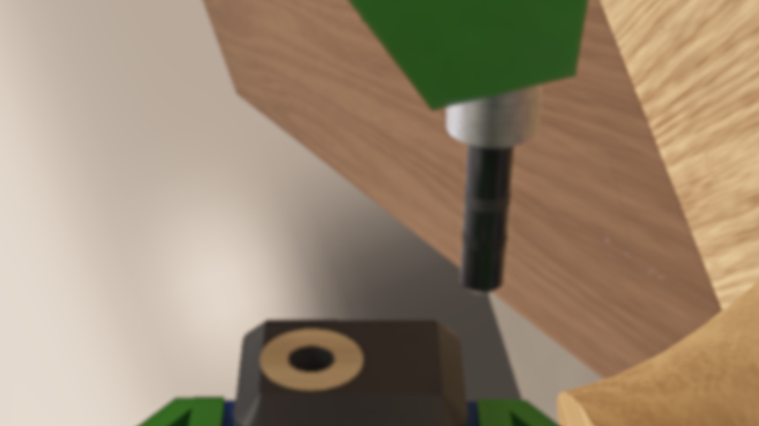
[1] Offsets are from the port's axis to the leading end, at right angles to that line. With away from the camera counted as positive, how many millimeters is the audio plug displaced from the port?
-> 4 mm
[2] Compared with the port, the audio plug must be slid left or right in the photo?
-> Left
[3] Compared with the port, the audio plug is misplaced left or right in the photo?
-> Right
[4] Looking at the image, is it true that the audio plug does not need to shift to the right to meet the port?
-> Yes
